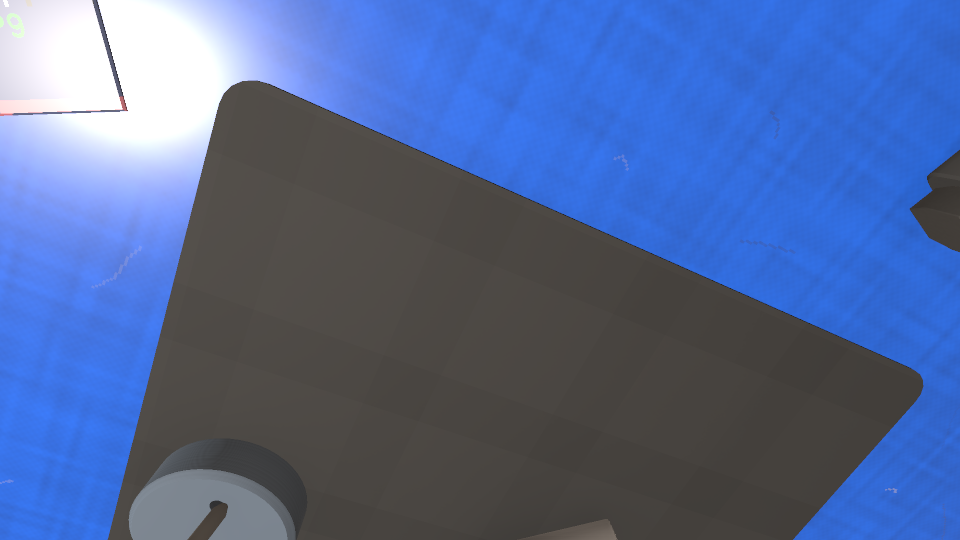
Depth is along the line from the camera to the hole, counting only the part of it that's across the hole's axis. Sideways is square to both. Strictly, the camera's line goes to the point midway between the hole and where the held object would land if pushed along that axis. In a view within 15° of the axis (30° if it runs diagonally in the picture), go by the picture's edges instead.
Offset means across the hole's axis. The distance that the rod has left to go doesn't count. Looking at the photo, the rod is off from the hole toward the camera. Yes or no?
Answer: Yes

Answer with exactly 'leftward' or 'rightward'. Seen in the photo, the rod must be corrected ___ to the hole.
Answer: leftward

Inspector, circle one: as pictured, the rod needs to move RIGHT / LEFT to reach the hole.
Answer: Left

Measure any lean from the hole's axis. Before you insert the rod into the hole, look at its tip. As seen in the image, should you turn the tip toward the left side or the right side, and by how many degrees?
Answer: The left side, 8.8 degrees

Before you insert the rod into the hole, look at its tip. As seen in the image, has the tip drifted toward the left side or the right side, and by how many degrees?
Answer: The right side, 8.8 degrees

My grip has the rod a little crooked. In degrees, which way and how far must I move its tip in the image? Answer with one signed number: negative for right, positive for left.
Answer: 8.8°
